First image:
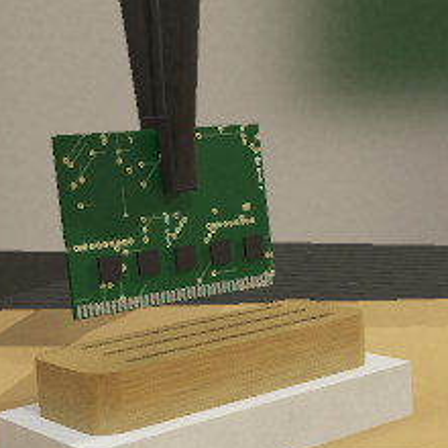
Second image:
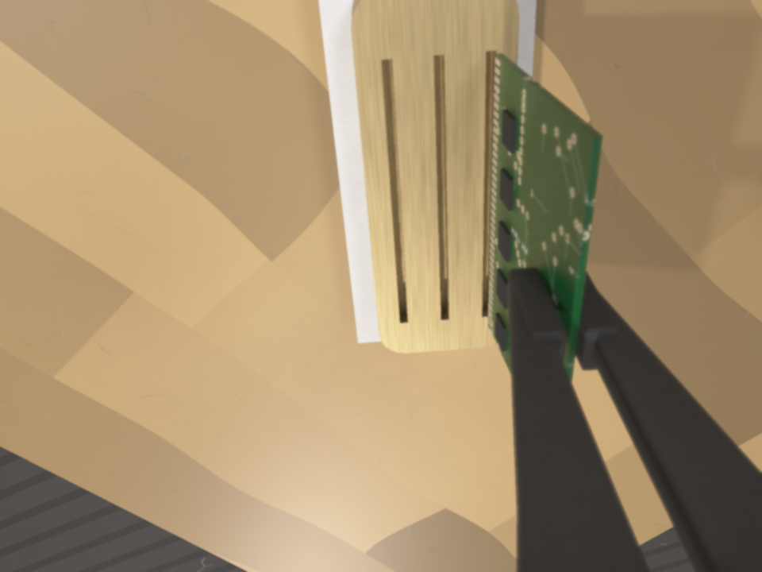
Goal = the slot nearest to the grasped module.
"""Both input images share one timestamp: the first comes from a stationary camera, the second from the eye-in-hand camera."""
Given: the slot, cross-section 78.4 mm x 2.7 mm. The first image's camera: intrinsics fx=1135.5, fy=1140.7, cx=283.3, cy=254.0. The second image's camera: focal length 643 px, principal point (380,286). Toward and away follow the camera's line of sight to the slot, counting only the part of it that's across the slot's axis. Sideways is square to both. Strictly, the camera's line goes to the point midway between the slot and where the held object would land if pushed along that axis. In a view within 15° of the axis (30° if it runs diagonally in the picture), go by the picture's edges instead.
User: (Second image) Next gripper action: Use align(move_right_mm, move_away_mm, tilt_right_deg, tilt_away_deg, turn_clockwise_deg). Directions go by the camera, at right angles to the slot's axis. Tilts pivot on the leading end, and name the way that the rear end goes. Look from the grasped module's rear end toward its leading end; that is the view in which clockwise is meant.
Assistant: align(-0.7, 1.8, -5, -3, 0)
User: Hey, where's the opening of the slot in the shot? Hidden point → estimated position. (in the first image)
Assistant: (188,325)
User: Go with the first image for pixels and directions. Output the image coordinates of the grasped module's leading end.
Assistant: (181,301)
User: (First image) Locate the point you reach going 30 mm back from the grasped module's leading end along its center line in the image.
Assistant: (170,206)
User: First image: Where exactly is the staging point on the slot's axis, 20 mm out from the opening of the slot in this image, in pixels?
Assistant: (184,263)
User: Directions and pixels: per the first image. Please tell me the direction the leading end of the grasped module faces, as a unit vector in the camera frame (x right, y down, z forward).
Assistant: [0.11, 0.99, 0.05]
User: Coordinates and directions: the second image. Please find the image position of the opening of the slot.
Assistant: (488,199)
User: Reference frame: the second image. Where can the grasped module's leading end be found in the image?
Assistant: (494,206)
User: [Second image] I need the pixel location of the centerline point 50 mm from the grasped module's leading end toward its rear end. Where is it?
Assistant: (566,318)
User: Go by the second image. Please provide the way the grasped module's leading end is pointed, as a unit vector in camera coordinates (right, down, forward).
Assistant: [-0.14, -0.54, 0.83]
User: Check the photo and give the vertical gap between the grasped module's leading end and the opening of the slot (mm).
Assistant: 8.2 mm
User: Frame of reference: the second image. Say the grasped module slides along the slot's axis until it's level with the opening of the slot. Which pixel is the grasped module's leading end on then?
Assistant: (488,193)
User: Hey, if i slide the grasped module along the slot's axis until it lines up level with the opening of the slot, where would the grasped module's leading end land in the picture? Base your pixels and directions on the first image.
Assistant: (183,326)
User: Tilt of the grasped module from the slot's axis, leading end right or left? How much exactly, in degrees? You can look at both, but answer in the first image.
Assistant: right, 3°
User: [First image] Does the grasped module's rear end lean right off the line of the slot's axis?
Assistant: no
